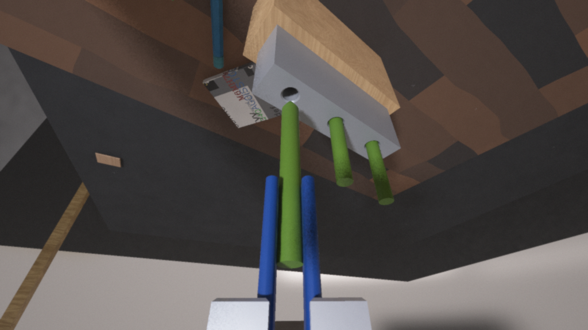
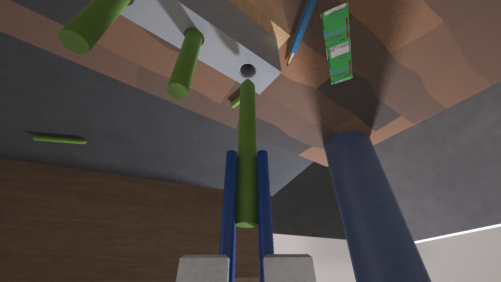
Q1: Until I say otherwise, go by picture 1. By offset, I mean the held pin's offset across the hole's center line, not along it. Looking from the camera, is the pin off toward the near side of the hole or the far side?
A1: Near side
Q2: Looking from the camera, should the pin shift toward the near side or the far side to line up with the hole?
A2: Far side
